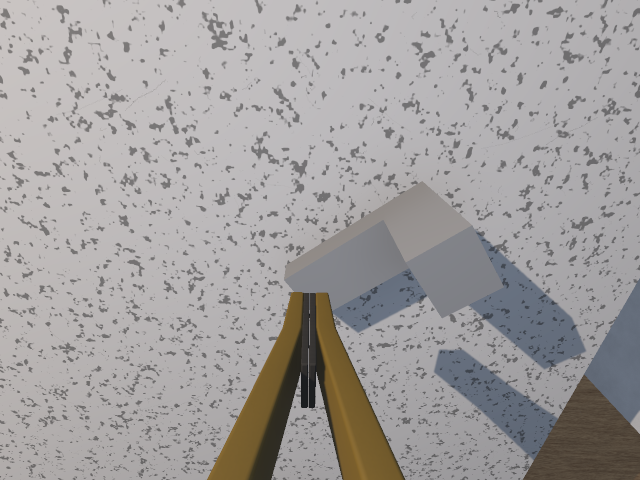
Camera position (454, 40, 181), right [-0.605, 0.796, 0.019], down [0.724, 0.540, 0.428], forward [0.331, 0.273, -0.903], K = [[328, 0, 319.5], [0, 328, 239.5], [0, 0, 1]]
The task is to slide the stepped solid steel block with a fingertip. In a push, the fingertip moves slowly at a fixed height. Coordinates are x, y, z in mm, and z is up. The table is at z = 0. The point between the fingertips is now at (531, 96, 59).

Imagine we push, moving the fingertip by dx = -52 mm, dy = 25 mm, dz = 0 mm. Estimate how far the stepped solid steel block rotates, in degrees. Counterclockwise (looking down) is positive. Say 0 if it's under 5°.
-24

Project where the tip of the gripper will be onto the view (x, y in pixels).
(428, 260)

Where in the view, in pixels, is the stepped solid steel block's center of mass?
(394, 251)
